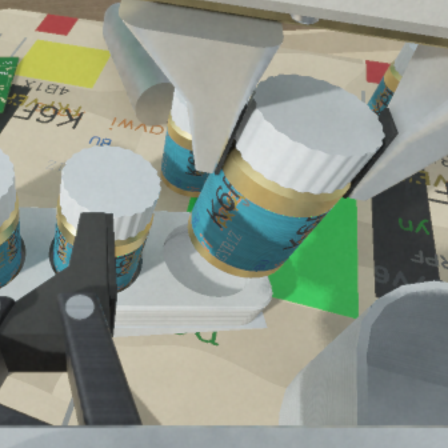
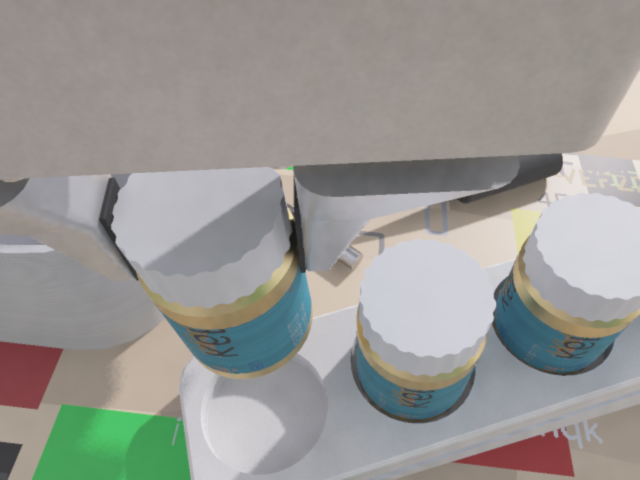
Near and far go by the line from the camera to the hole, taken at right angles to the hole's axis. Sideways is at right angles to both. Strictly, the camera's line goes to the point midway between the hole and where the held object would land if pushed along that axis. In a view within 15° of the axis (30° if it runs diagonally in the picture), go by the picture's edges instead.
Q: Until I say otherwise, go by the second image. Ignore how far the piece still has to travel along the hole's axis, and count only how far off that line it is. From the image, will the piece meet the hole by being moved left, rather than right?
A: Yes
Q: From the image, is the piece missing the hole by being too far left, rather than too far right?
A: No
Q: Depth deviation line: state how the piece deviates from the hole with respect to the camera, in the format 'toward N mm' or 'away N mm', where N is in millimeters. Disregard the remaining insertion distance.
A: away 12.8 mm
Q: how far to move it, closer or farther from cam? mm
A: closer, 12.8 mm
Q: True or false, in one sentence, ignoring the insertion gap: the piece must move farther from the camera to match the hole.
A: False, it must not move farther from the camera.
